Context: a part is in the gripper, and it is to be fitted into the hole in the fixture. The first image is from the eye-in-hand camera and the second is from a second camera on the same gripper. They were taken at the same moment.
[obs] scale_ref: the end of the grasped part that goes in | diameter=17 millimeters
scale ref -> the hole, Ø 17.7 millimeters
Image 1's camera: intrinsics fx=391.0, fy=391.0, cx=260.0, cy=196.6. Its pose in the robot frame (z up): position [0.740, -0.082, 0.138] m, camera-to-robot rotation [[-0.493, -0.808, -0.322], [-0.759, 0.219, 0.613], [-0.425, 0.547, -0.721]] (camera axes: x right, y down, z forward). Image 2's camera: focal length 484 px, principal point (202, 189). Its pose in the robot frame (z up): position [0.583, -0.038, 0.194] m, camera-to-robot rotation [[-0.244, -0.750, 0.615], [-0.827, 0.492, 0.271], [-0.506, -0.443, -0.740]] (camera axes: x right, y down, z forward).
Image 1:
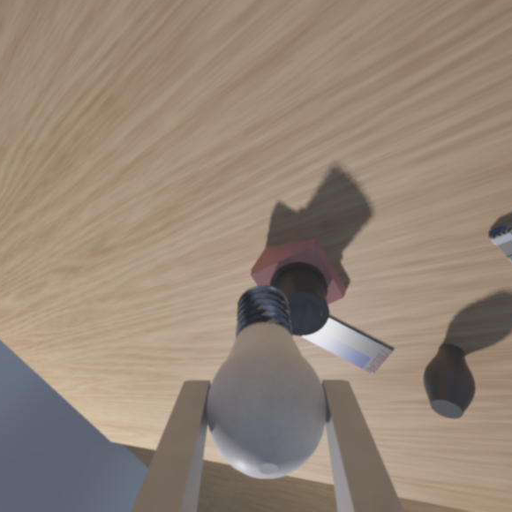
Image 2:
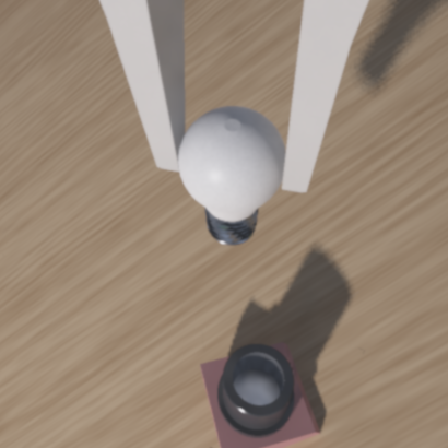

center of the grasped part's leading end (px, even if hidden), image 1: (262, 303)
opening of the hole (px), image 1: (302, 314)
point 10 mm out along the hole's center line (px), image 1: (304, 330)
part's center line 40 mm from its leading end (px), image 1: (267, 423)
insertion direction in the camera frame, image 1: [0.00, -0.37, 0.93]
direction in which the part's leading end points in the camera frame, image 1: [-0.02, -0.46, 0.89]
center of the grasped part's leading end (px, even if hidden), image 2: (231, 223)
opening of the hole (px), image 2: (258, 377)
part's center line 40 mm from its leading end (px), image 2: (232, 149)
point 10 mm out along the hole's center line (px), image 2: (259, 368)
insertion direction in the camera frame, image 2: [0.04, 0.63, 0.78]
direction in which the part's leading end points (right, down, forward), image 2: [0.05, 0.55, 0.84]
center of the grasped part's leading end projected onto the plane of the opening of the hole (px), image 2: (230, 279)
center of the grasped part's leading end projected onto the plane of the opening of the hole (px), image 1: (262, 246)

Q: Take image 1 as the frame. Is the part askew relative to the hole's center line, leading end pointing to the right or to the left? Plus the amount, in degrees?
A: left, 0.4 deg

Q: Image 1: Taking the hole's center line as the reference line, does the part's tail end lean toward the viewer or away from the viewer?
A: away

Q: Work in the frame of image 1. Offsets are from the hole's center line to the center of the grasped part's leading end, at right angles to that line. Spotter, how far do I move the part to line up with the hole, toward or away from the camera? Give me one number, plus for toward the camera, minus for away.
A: -36.2 mm

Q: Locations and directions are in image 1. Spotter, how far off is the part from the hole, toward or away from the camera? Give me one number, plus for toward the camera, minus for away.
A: +36.2 mm
